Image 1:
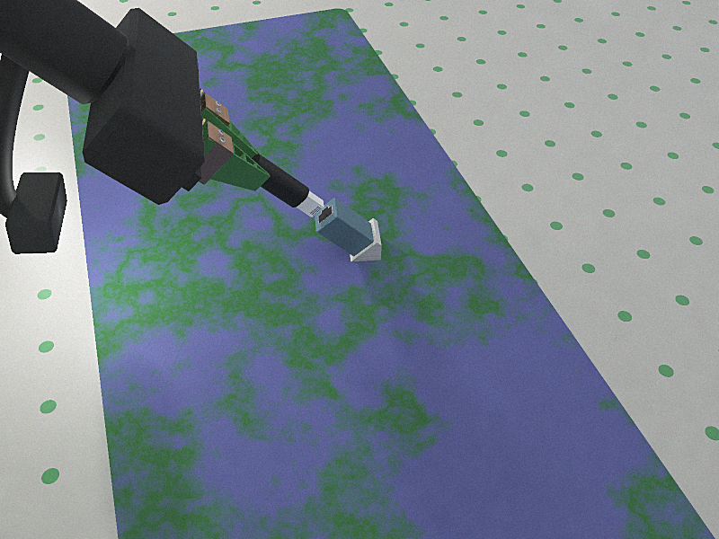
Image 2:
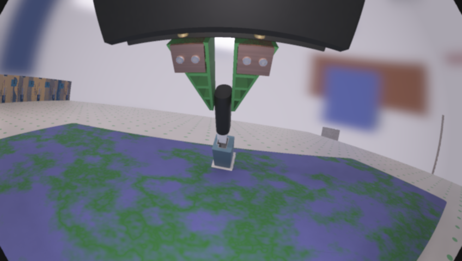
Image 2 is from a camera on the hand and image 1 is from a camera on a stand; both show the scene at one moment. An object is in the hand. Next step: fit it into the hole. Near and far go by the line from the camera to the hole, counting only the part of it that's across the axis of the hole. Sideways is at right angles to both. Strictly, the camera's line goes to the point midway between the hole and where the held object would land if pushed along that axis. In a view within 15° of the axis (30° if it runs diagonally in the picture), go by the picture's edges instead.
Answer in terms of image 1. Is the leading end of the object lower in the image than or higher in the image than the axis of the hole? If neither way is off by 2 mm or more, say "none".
none
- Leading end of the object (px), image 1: [317, 209]
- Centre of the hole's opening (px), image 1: [325, 214]
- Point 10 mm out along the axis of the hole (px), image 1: [314, 207]
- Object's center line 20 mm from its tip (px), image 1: [294, 193]
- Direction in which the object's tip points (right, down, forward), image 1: [0.69, 0.43, 0.58]
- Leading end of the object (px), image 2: [223, 138]
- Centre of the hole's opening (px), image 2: [223, 142]
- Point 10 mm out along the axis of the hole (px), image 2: [223, 136]
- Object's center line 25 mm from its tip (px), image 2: [223, 120]
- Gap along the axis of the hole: 7 mm
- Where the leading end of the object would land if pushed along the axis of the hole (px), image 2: [223, 142]
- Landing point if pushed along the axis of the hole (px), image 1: [325, 214]
